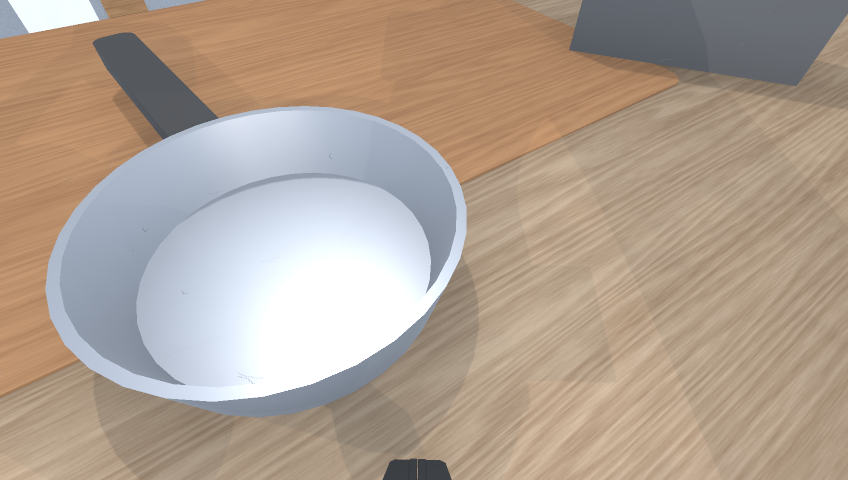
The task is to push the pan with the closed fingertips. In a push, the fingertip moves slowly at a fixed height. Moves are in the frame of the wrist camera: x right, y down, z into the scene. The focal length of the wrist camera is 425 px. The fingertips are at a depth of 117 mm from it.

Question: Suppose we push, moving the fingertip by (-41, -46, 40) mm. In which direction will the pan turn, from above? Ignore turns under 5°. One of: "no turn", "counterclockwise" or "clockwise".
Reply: no turn
